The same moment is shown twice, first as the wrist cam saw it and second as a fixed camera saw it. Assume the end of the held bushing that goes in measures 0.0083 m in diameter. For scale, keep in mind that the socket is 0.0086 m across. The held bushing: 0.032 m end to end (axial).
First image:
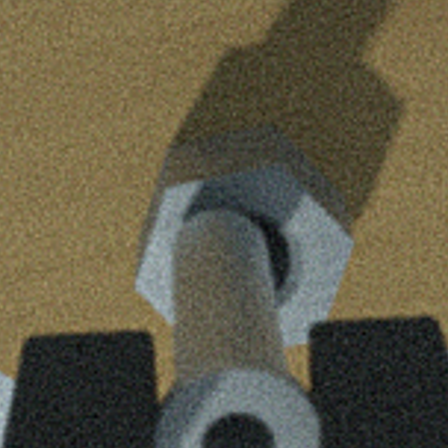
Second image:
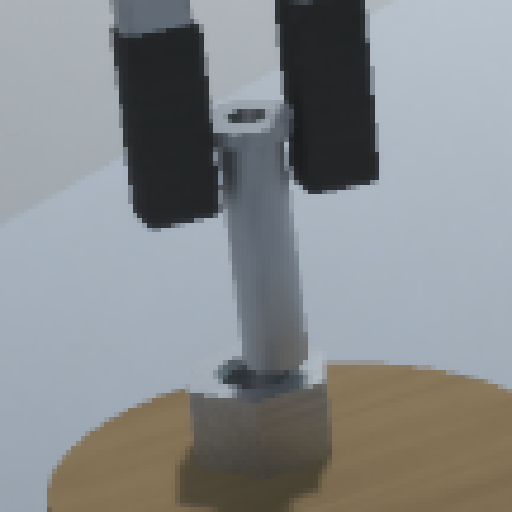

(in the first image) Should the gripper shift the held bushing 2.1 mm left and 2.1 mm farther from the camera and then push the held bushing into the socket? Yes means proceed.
No. That move goes the wrong way. Shift the held bushing 2.1 mm right and 2.1 mm farther from the camera. Then slide it straight in.
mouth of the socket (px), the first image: (243, 265)
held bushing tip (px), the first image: (218, 254)
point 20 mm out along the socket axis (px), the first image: (252, 377)
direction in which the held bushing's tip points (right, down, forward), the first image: [-0.02, -0.30, 0.96]
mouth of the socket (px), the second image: (256, 370)
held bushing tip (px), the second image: (276, 358)
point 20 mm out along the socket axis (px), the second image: (240, 221)
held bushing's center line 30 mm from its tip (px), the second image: (249, 132)
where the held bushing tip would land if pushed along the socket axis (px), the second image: (278, 372)
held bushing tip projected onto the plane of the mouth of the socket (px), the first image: (218, 245)
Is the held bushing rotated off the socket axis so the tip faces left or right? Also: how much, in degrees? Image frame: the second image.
right, 1 deg
